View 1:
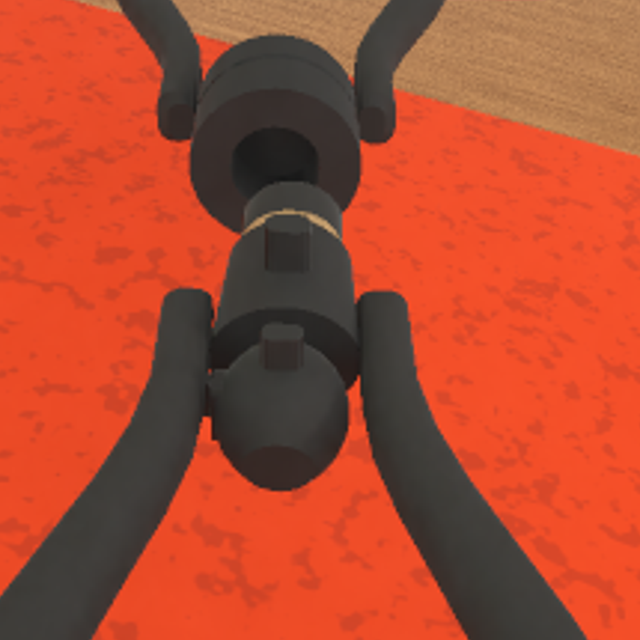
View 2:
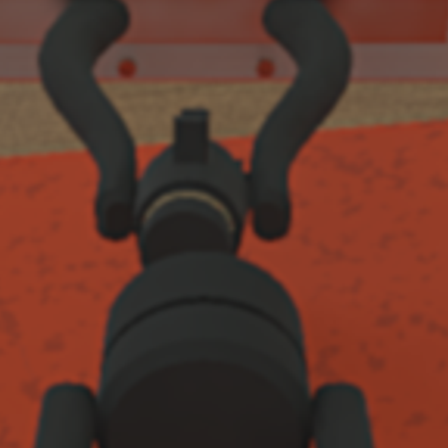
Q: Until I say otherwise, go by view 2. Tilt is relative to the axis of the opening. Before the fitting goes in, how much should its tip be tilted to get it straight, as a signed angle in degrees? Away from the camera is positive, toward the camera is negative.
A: +9°
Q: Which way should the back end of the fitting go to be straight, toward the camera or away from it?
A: Toward the camera, by 9°.
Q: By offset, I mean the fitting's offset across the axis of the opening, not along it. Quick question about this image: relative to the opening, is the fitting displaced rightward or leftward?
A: It's displaced leftward.
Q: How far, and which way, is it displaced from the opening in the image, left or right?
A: 2.9 mm left
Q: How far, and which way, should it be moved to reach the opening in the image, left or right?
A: 2.9 mm right
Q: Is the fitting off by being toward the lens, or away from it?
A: Toward the lens, 2.5 mm.
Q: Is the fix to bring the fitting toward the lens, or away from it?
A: Away from the lens, 2.5 mm.
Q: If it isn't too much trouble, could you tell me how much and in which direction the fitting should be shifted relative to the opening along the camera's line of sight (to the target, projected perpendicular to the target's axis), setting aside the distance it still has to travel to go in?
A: 2.5 mm away from the camera
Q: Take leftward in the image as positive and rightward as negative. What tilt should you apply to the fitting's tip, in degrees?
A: -2°
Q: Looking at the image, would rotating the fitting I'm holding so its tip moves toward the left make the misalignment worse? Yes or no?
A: Yes
